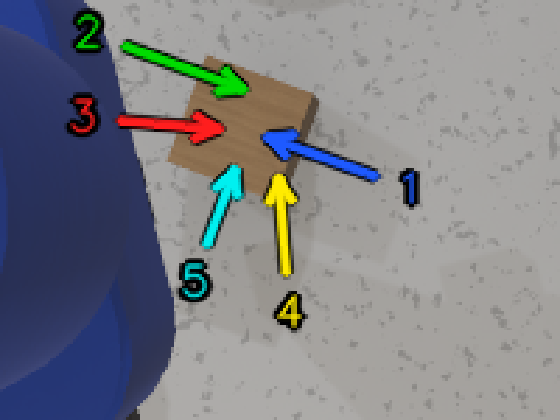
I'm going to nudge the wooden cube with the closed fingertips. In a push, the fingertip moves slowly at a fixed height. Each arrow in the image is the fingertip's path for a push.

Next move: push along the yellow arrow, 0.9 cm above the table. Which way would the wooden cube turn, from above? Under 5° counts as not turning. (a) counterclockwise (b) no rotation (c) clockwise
a
